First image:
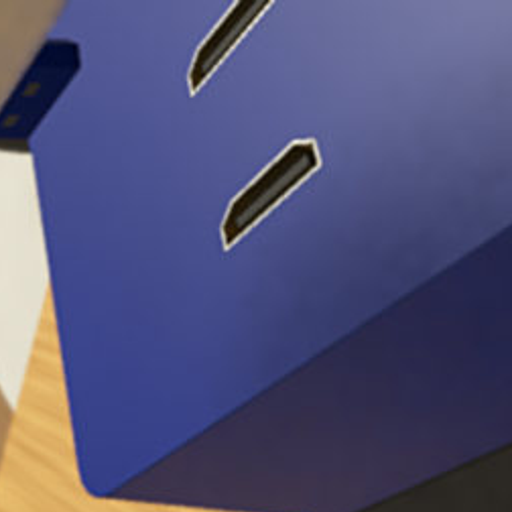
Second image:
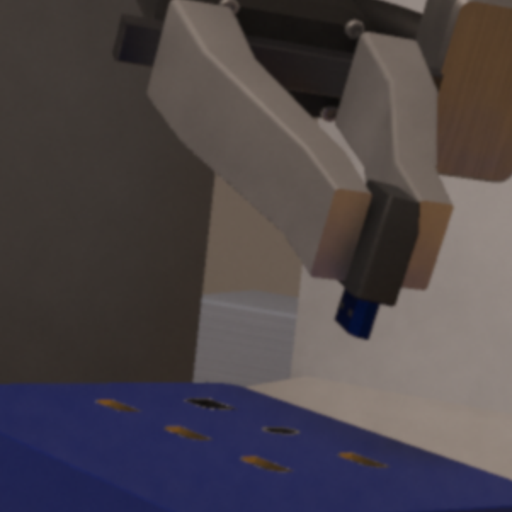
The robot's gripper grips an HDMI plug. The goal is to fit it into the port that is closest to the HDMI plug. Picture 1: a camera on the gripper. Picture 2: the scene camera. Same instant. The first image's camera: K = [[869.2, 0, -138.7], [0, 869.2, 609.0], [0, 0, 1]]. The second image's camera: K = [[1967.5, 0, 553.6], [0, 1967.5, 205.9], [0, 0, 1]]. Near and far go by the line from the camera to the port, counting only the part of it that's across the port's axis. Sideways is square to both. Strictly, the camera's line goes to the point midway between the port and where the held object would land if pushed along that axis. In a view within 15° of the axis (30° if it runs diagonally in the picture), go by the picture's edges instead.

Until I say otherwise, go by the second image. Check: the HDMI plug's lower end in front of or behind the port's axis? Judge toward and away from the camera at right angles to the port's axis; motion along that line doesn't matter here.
in front
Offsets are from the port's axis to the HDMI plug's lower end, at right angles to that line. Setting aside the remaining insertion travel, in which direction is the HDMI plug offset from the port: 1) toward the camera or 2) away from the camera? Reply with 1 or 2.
1
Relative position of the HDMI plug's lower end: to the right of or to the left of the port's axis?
left
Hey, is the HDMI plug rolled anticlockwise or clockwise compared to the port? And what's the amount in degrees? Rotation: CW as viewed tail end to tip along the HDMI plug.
16 degrees clockwise
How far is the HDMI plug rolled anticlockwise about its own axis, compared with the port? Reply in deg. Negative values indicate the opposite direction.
-16
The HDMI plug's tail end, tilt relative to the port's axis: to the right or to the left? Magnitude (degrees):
11 degrees right
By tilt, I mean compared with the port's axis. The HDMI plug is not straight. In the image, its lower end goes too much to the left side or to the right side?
left
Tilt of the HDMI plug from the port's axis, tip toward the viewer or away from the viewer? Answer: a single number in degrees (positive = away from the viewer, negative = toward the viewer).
5
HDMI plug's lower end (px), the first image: (52, 86)
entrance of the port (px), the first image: (266, 191)
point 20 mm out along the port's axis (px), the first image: (134, 154)
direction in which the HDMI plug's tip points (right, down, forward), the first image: [0.97, -0.11, 0.21]
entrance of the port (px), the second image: (361, 460)
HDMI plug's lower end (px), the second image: (349, 329)
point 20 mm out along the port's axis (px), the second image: (371, 371)
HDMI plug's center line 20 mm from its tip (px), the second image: (377, 243)
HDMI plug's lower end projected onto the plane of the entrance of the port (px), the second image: (334, 461)
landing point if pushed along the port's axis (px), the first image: (251, 145)
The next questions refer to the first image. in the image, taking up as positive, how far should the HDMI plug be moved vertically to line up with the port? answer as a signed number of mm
-4.3 mm
